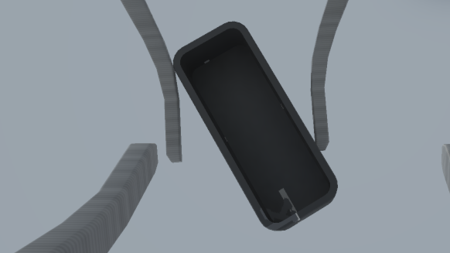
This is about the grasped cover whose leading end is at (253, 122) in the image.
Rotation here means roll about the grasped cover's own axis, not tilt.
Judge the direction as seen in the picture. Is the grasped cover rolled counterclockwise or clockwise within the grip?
Counterclockwise

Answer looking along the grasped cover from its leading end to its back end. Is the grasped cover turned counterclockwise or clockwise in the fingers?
Counterclockwise
